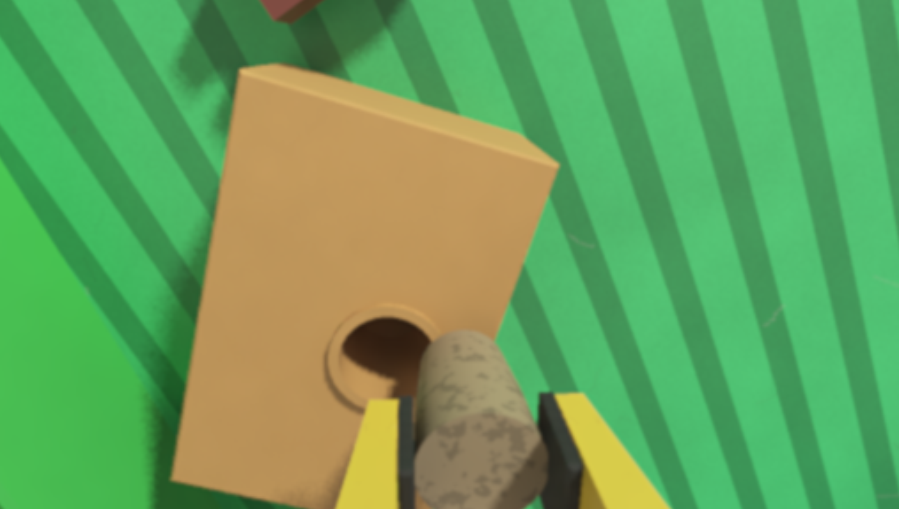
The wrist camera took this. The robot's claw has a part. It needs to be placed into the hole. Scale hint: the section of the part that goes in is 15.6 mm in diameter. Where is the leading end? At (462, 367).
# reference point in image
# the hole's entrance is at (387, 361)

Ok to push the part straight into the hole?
Not yet. Shift the part 12 mm left and 1 mm toward the camera. Then push it straight in.
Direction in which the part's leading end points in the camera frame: [-0.03, -0.39, 0.92]
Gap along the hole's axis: 2 mm
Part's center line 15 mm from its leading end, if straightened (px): (471, 419)
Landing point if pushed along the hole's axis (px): (461, 363)
